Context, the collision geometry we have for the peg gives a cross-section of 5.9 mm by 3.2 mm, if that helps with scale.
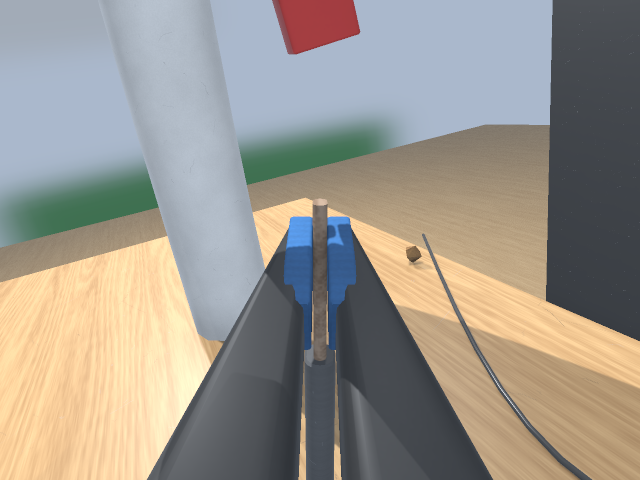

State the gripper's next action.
Tilt the held part's rear end 16° to the right and 6° further from the camera, pivoting on its leading end. Roll it 8° clockwise, as seen from its rear end. Move the held part 2 mm nearer to the camera. Then slide it straight on.

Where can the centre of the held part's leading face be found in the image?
(321, 45)

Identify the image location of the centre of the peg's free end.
(320, 202)

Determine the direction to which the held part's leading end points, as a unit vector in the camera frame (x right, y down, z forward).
[0.28, 0.86, 0.43]

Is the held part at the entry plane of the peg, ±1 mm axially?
no

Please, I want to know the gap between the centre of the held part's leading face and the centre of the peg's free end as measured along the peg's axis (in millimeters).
32

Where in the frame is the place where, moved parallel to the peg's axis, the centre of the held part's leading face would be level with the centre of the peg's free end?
(321, 200)
